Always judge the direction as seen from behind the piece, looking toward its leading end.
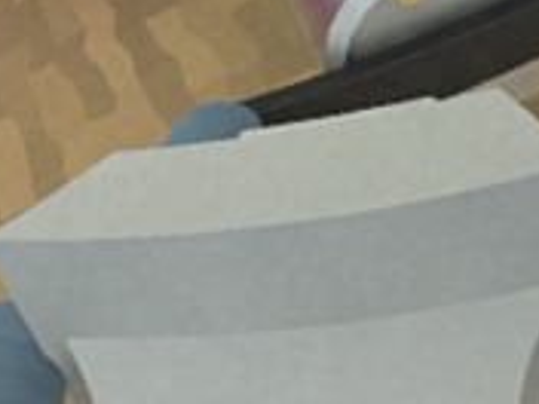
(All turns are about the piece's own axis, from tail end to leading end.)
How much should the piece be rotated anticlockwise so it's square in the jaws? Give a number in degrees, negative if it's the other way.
-8.7

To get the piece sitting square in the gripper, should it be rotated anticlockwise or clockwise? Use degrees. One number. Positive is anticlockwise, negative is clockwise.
-8.7
